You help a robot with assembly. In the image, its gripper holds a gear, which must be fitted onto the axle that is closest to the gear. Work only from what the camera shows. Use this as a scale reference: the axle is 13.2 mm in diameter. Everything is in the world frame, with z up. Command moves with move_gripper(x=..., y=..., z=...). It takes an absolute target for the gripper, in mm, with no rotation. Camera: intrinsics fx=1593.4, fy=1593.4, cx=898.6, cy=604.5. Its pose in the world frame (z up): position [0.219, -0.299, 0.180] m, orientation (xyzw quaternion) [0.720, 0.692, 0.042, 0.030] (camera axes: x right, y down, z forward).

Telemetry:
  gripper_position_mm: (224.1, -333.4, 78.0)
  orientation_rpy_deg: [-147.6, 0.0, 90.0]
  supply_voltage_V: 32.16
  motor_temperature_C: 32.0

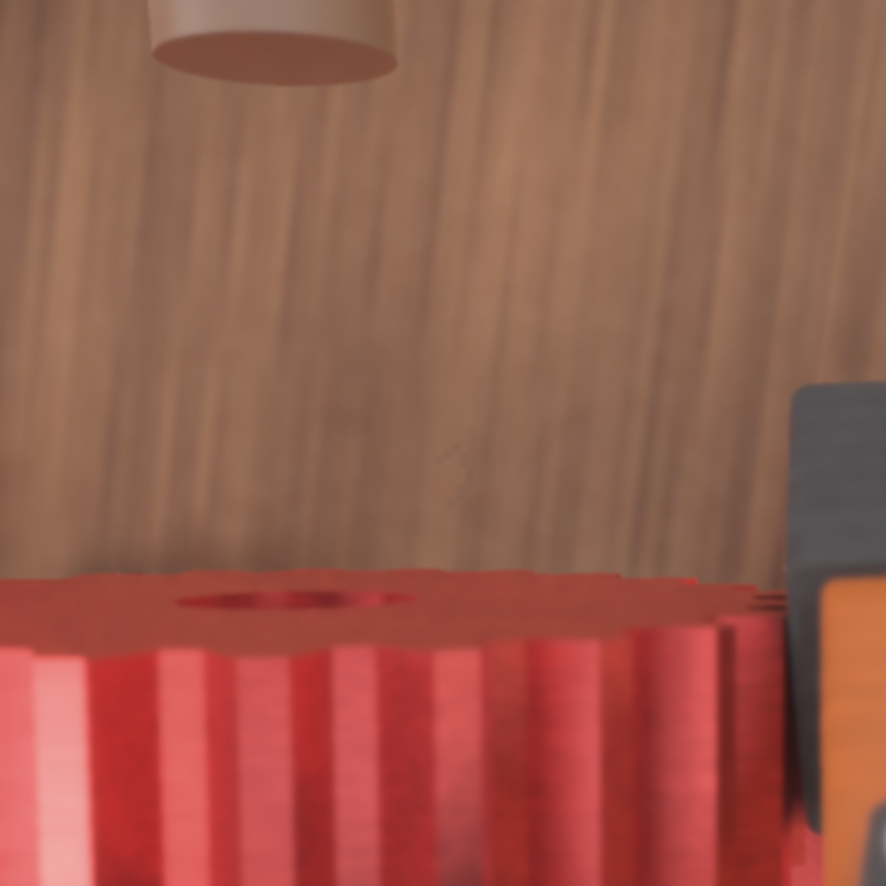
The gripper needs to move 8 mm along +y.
move_gripper(x=224.1, y=-325.4, z=78.0)

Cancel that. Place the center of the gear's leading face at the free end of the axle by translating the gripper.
move_gripper(x=192.9, y=-332.1, z=77.9)

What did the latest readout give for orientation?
[-147.6, 0.0, 90.0]
